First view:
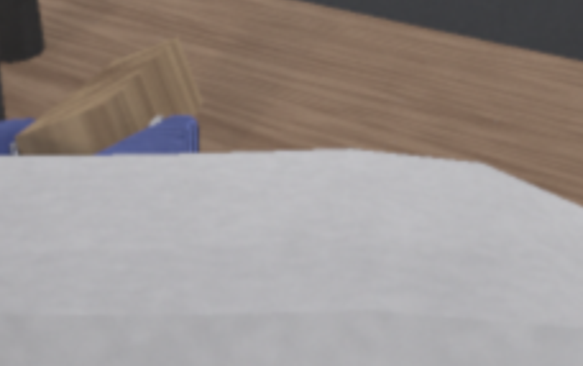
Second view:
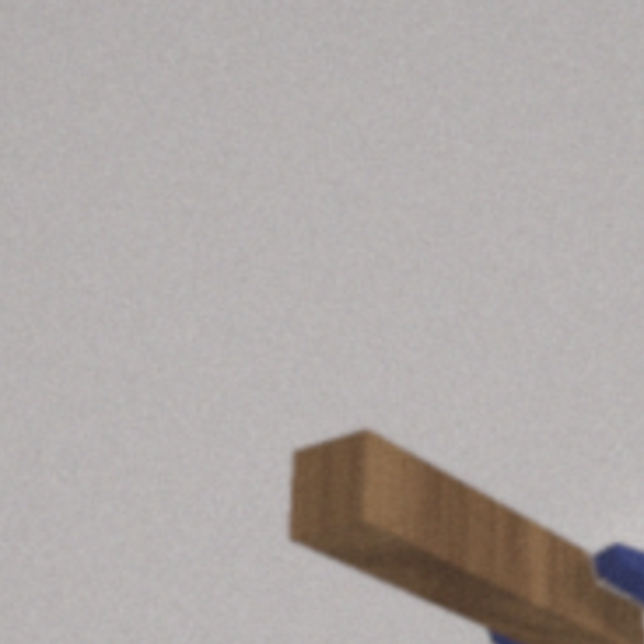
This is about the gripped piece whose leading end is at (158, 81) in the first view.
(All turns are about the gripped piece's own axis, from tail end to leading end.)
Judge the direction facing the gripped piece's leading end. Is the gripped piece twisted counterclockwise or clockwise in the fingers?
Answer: clockwise
